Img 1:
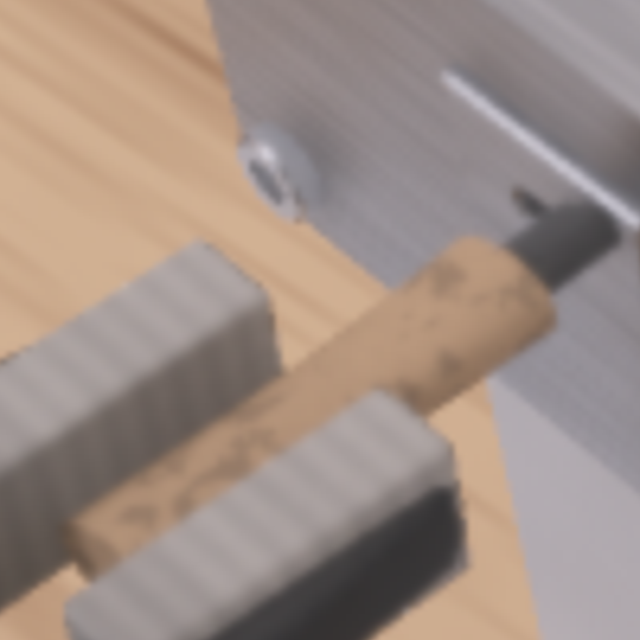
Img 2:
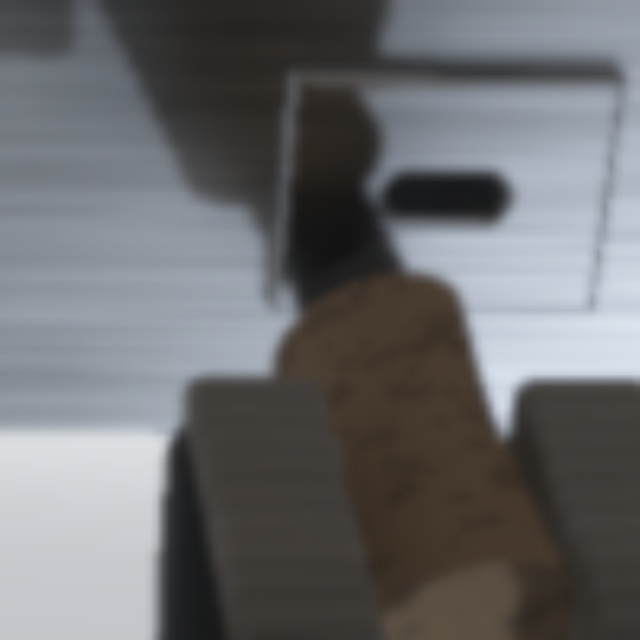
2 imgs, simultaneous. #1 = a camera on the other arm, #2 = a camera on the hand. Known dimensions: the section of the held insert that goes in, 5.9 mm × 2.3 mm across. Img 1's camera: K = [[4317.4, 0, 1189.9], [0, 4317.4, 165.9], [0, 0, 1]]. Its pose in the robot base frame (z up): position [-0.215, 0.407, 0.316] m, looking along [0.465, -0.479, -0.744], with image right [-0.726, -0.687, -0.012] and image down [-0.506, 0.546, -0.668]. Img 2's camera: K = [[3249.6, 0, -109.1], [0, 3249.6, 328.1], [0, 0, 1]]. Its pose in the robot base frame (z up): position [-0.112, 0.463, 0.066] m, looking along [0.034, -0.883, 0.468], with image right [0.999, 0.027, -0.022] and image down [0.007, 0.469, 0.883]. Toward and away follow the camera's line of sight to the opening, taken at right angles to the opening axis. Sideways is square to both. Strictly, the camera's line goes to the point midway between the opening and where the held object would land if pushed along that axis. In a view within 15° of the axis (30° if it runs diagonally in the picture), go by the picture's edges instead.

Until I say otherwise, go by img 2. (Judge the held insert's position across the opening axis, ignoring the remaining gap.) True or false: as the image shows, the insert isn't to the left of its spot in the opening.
False

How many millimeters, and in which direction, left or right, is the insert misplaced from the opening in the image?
6.0 mm, left

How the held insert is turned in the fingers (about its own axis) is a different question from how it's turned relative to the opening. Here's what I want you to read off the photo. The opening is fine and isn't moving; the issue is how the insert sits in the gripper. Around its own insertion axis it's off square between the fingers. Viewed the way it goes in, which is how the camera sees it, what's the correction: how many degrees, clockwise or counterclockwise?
29.0 degrees clockwise

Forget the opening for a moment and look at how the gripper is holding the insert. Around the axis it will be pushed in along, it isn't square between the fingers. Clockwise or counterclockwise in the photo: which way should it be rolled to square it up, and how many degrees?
clockwise, 29.0 degrees

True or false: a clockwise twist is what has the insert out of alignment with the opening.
False

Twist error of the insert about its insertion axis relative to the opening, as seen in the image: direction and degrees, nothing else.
counterclockwise 29.0°

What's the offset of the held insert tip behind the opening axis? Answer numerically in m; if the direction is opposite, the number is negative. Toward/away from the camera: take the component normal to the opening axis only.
0.0022
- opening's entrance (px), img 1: [552, 227]
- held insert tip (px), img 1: [591, 223]
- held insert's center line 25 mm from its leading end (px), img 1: [224, 490]
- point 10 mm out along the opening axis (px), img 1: [413, 328]
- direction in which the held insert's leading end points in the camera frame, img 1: [0.69, -0.55, 0.48]
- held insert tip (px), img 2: [348, 281]
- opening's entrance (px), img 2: [446, 198]
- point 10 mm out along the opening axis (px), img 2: [483, 290]
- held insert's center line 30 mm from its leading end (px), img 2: [457, 605]
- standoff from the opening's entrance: 0.0005 m
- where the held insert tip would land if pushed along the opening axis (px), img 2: [346, 276]
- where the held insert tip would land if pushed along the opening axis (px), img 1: [598, 217]

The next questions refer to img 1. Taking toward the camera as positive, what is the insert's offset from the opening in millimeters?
6.3 mm

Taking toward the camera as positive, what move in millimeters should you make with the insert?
-6.3 mm
